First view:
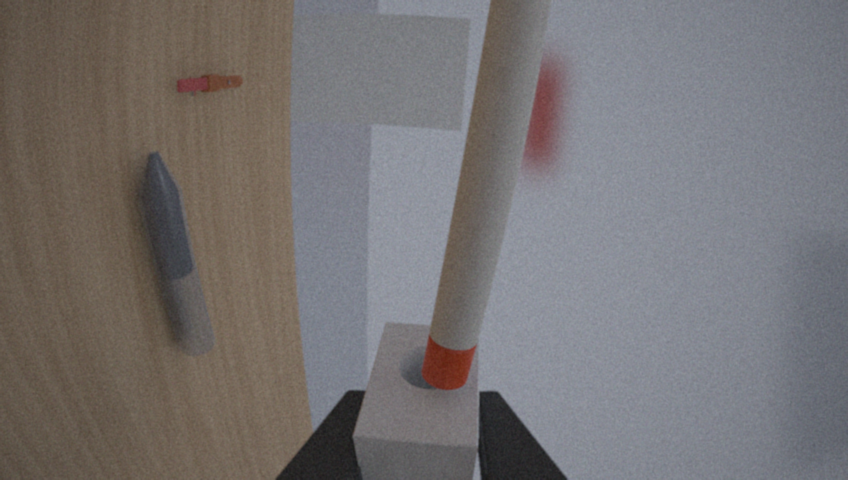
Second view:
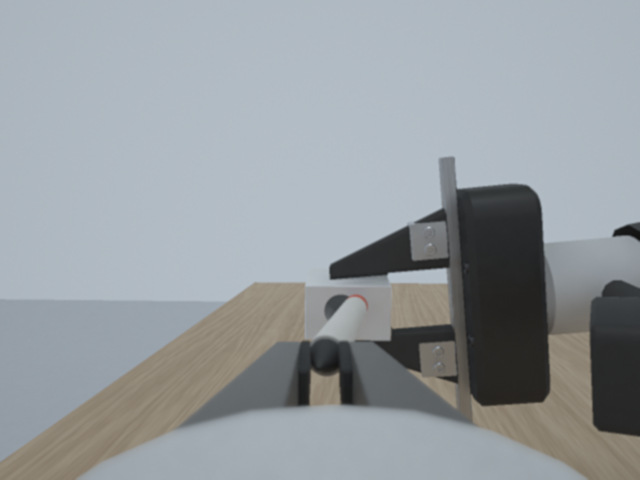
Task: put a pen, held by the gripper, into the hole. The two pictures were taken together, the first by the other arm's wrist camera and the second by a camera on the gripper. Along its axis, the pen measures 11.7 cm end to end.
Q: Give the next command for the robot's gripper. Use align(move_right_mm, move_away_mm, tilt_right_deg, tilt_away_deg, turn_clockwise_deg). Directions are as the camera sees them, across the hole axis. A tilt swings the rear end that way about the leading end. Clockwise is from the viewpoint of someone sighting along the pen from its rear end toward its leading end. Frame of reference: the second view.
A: align(-7.3, 2.8, 6, 9, 0)
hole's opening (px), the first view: (430, 366)
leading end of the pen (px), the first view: (443, 378)
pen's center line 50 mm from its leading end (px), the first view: (493, 152)
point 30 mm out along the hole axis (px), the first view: (432, 257)
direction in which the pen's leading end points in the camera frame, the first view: [-0.16, 0.92, 0.35]
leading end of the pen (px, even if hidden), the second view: (356, 305)
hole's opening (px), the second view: (340, 310)
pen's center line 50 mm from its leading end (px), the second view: (346, 322)
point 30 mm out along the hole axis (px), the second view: (341, 331)
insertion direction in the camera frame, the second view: [0.03, -0.13, 0.99]
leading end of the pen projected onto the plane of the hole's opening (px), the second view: (356, 303)
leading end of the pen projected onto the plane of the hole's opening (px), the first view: (443, 388)

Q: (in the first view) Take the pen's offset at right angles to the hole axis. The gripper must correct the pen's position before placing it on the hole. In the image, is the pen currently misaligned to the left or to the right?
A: To the right

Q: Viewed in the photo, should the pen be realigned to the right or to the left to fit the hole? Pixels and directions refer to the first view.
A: Left
